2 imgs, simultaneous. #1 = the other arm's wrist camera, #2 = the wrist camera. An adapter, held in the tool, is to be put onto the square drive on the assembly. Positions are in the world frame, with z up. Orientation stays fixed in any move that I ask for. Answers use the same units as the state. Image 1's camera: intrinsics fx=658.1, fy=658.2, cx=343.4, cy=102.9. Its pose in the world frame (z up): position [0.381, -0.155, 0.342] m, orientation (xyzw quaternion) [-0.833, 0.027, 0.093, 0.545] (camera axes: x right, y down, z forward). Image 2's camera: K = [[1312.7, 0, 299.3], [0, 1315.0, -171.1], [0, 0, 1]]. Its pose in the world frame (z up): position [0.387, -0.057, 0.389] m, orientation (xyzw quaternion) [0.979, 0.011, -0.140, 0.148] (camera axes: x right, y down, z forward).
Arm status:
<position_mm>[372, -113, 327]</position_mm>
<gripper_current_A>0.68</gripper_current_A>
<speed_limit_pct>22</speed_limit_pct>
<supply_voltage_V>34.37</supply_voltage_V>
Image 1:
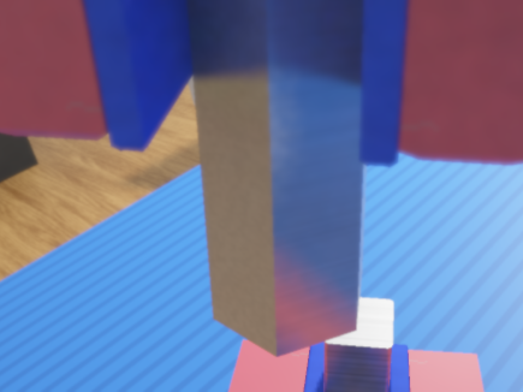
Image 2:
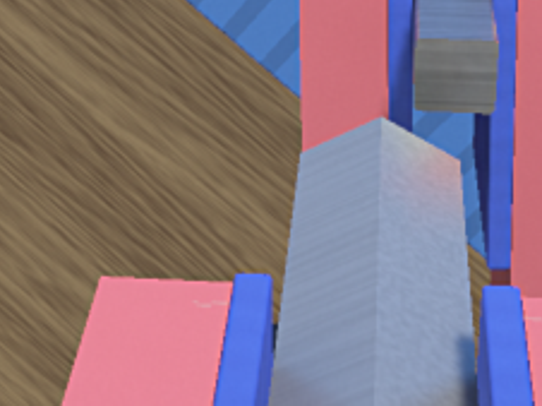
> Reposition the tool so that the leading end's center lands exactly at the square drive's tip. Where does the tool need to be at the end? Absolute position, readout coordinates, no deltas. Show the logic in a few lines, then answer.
Now at [372, -113, 327]
Move by [4, 6, -8]
x: 372 + 4 = 376
y: -113 + 6 = -107
z: 327 - 8 = 319
Answer: [376, -107, 319]
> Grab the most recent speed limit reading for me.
22%
